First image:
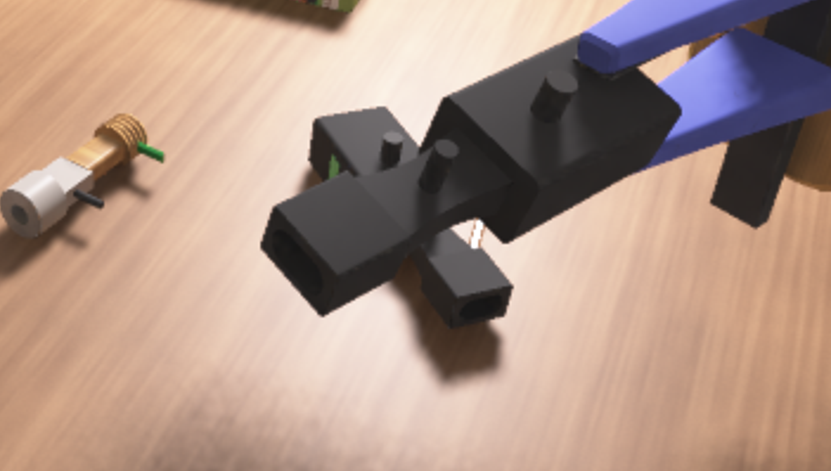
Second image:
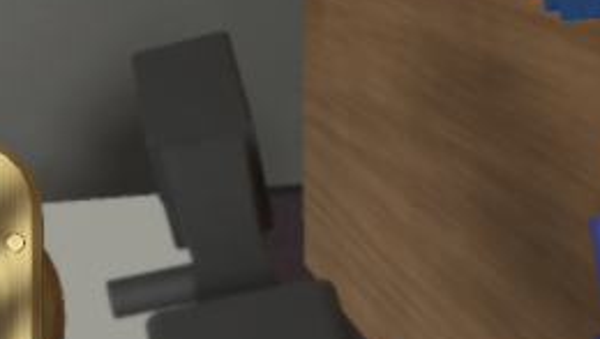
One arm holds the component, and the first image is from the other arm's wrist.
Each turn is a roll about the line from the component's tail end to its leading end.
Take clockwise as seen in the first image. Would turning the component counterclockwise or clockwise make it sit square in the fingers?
Counterclockwise
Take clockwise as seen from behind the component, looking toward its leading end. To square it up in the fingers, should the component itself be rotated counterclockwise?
No
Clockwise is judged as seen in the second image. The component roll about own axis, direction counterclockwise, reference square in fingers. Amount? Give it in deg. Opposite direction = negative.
16
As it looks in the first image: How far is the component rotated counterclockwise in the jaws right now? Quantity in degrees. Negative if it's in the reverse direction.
-16
